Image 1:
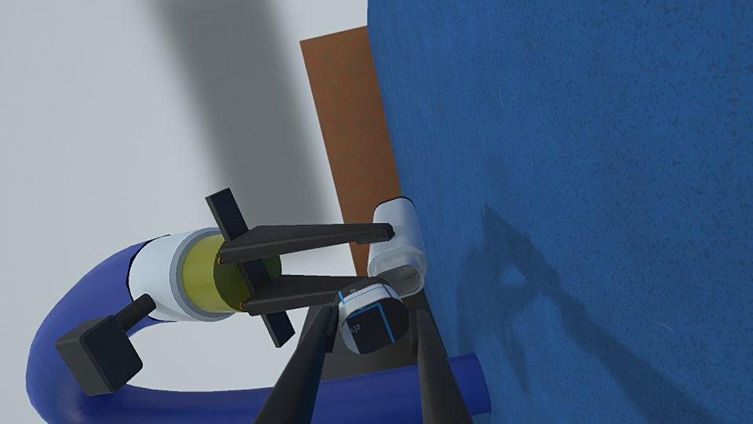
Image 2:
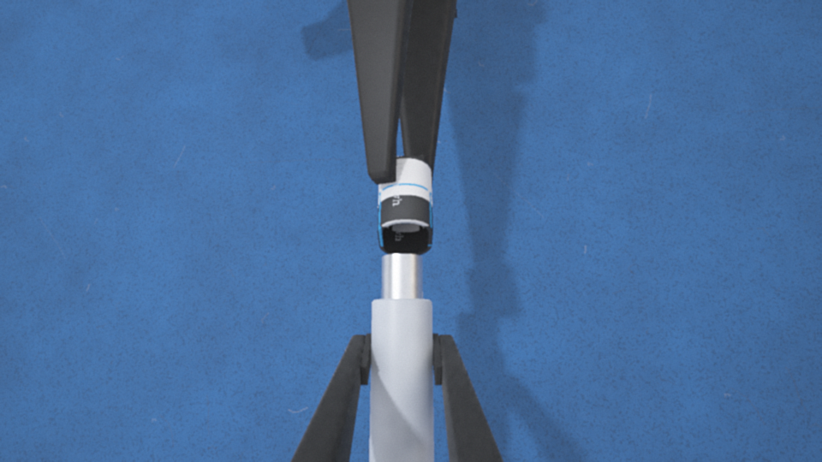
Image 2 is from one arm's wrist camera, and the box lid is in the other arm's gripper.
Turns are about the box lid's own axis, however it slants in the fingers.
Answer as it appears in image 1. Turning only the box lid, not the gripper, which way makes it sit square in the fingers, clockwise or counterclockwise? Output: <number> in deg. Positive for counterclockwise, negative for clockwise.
-22

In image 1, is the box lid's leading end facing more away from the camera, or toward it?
Away
